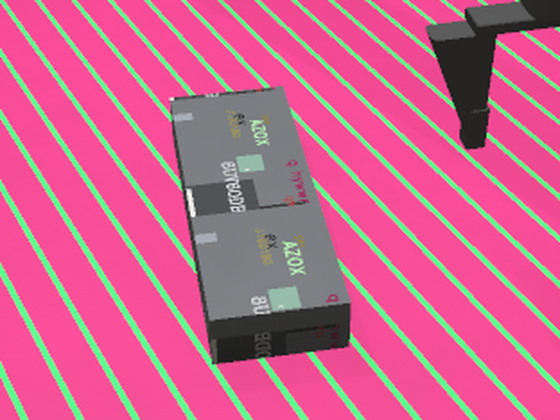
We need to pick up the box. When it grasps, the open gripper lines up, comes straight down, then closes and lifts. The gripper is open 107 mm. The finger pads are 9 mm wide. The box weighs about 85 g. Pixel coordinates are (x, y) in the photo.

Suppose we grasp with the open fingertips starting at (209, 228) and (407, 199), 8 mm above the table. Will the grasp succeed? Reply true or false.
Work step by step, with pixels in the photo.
Way in: a finger hits the box at (203, 190).
Answer: false
